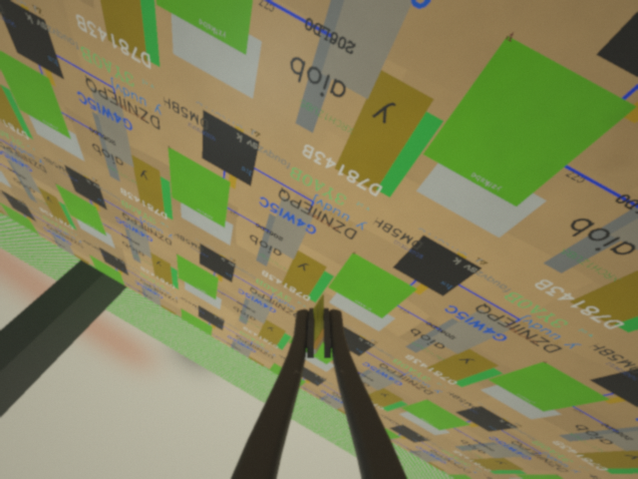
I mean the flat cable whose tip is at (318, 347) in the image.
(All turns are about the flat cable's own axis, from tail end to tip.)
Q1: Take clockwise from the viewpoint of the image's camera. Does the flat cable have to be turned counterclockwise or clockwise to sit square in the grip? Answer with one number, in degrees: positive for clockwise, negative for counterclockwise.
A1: -27.4

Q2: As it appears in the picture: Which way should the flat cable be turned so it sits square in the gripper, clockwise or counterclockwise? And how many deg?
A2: counterclockwise, 27.4 degrees
